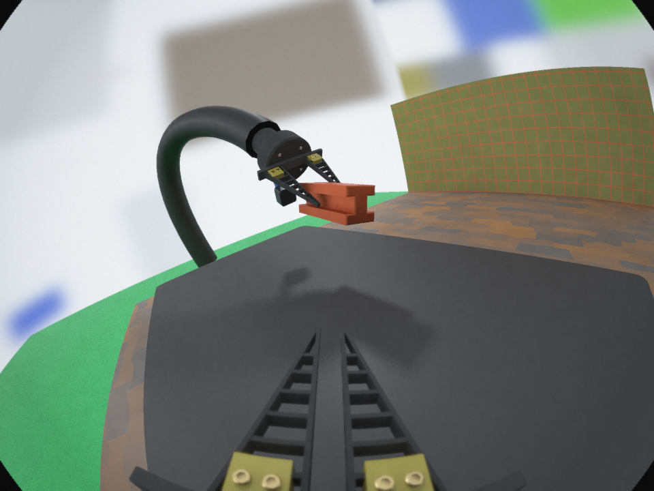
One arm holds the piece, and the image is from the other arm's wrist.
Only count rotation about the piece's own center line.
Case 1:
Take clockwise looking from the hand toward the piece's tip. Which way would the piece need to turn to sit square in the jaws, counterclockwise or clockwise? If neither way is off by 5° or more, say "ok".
Clockwise
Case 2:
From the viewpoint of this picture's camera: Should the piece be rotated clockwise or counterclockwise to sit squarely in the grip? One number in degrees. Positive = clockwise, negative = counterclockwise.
-18.2
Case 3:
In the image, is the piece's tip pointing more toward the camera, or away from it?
Toward
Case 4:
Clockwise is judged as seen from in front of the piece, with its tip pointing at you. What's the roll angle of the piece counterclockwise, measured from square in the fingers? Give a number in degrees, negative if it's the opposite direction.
-18.2
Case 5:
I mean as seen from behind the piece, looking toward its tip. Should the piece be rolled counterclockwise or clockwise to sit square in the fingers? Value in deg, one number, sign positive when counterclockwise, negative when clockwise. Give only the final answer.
-18.2
